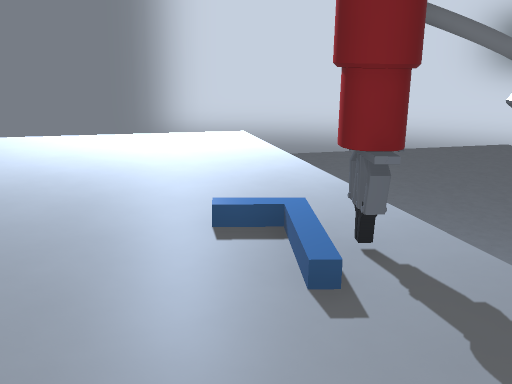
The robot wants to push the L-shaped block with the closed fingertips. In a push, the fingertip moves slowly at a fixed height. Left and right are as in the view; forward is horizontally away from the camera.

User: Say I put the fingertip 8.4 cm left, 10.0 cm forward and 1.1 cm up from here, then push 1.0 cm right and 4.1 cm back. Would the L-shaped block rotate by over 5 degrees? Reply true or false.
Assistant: false
